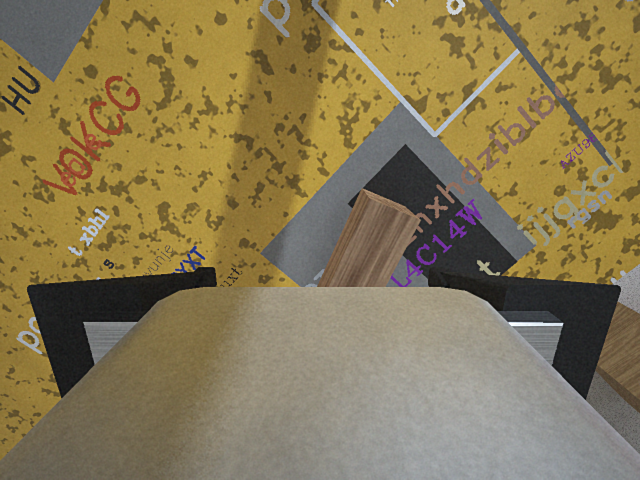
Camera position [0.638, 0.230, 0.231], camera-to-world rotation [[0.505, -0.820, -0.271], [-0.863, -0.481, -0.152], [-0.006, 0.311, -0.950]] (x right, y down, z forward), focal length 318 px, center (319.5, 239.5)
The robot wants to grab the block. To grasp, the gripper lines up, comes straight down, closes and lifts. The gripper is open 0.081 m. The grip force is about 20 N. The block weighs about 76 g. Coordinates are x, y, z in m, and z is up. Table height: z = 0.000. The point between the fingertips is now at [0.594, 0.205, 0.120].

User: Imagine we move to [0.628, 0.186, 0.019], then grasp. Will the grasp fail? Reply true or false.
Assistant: true

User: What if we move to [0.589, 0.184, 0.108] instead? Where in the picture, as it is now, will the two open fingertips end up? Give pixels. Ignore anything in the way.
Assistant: [263, 297] and [450, 297]

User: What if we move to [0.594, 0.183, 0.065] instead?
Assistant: [282, 252] and [428, 252]
